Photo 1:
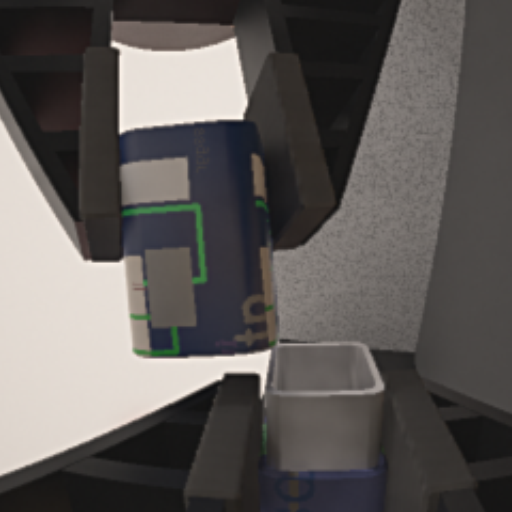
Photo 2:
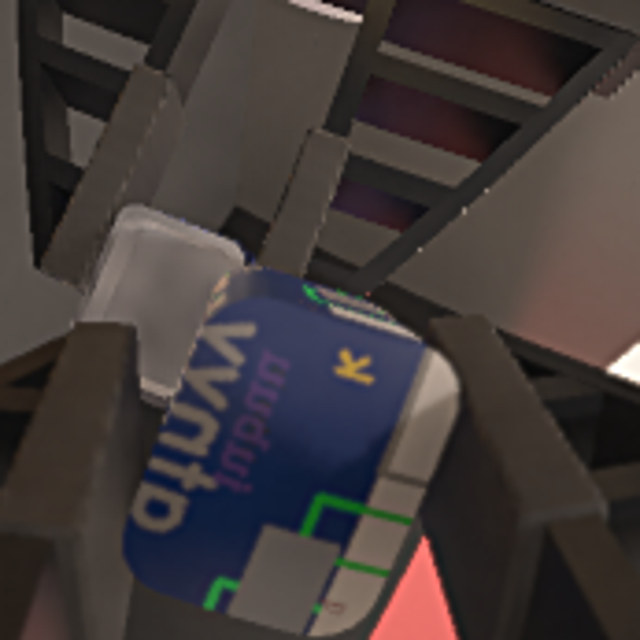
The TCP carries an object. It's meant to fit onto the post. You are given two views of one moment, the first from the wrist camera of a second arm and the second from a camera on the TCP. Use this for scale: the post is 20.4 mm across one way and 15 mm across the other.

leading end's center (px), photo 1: [213, 340]
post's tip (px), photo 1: [321, 365]
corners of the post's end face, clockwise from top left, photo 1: [272, 342], [365, 341], [387, 392], [263, 395]
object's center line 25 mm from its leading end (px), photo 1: [199, 174]
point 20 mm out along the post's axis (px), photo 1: [322, 226]
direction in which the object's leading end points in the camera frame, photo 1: [0.10, 0.98, -0.20]
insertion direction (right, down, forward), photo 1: [0.00, 1.00, -0.07]
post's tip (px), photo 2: [151, 306]
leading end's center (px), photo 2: [274, 389]
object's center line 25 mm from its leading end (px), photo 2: [286, 459]
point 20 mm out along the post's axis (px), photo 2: [118, 298]
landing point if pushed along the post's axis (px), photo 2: [274, 388]
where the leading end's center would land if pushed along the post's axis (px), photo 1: [214, 355]
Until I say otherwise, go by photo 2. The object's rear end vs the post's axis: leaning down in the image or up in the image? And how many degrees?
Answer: down, 9°
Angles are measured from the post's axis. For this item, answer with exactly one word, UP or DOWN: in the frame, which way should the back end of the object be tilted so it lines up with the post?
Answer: UP
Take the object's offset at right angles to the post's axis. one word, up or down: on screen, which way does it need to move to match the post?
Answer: up
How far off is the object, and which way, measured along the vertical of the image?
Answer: 9.1 mm toward the bottom
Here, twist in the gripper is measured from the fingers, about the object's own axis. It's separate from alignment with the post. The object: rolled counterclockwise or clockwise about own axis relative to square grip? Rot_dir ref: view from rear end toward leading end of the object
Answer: clockwise
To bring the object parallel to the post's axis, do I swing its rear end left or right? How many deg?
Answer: left, 2°
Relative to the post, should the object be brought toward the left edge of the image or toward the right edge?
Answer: It should be brought toward the left edge.
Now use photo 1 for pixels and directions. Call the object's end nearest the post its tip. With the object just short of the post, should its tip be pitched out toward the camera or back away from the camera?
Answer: Back away from the camera
